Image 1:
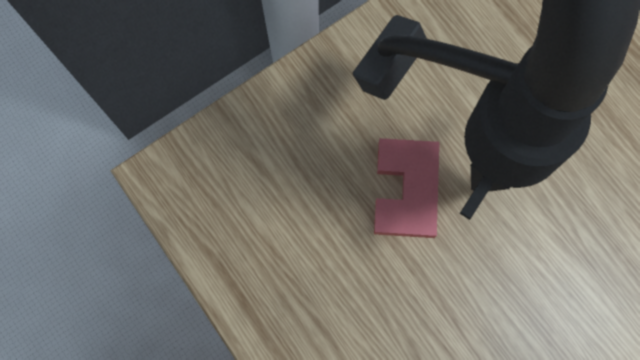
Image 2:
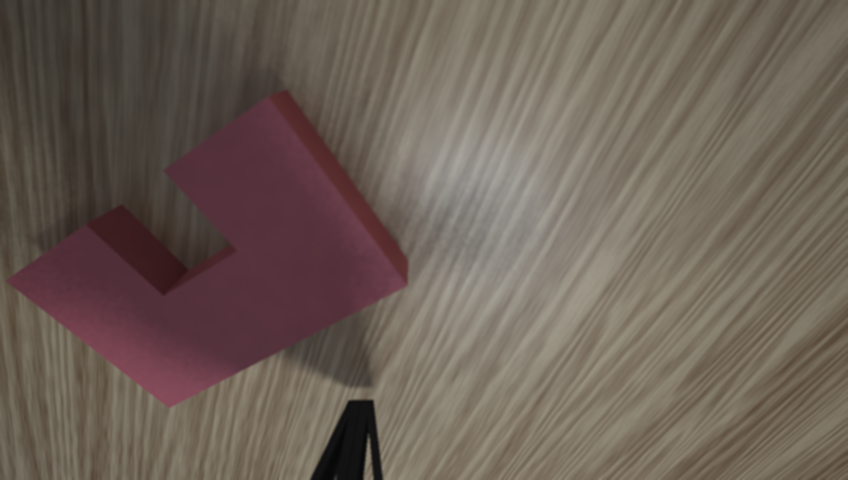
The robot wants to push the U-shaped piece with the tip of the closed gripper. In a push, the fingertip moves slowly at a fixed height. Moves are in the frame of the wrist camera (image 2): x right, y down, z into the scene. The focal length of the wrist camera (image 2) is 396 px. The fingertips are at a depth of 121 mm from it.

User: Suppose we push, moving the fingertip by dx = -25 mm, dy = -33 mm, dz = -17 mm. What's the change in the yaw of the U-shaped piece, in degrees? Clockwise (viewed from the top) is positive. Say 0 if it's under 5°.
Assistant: 0
